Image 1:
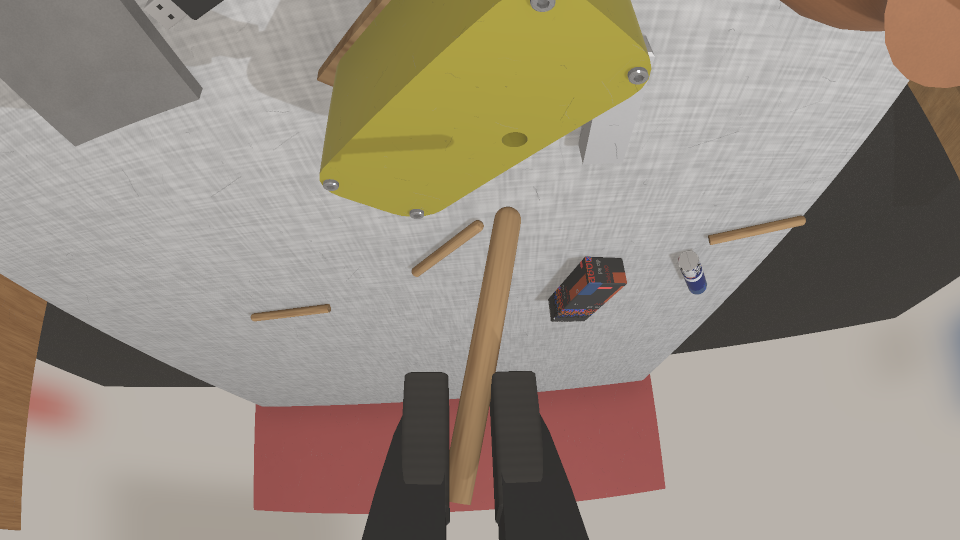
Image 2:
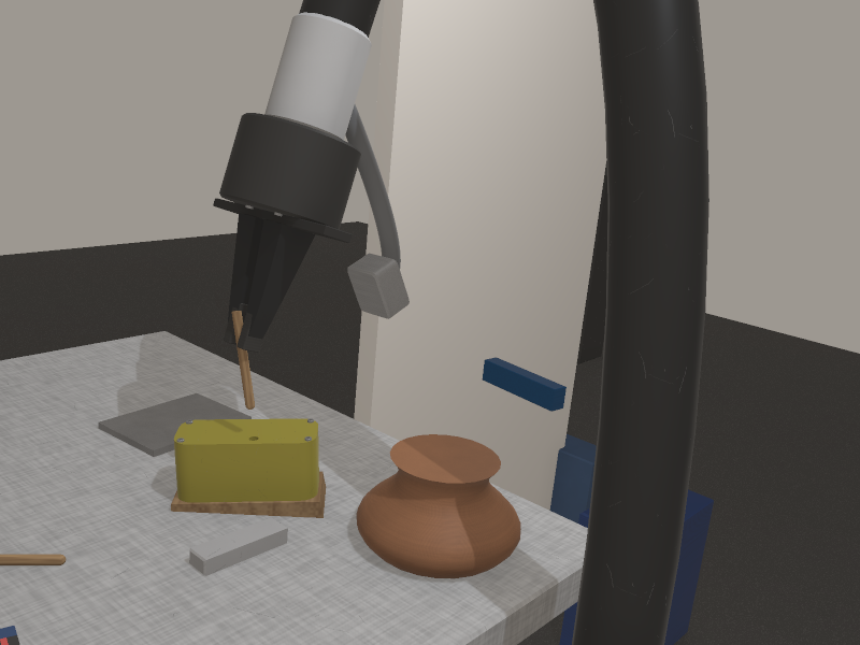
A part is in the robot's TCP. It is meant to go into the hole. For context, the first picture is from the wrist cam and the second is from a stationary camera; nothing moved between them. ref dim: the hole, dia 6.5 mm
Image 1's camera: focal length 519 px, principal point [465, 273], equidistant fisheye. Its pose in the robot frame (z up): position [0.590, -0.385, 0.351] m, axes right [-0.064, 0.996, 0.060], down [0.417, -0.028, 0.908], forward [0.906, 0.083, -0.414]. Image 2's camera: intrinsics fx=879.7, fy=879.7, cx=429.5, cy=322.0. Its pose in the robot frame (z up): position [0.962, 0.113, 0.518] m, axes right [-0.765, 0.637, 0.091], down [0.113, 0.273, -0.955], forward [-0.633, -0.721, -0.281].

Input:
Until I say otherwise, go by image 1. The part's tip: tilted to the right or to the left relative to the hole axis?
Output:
right
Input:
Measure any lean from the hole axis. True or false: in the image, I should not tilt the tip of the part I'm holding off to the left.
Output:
False
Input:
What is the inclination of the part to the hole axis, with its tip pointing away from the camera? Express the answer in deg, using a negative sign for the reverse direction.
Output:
2
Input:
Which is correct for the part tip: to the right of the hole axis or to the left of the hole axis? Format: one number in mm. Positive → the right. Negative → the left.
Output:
-2.3
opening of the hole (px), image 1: [514, 139]
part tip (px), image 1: [509, 208]
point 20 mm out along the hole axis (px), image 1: [519, 209]
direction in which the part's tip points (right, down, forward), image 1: [0.19, -0.91, 0.36]
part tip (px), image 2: [250, 409]
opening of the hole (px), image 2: [253, 438]
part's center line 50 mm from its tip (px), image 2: [240, 335]
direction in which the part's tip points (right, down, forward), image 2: [0.11, 0.98, 0.14]
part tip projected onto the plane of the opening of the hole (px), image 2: [252, 437]
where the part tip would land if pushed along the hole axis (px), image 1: [505, 139]
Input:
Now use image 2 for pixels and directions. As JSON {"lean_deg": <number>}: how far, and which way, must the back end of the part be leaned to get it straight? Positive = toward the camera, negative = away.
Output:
{"lean_deg": 10}
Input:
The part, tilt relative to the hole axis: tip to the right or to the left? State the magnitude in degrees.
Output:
right, 6°
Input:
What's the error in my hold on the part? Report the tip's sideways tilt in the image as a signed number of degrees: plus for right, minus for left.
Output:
6°
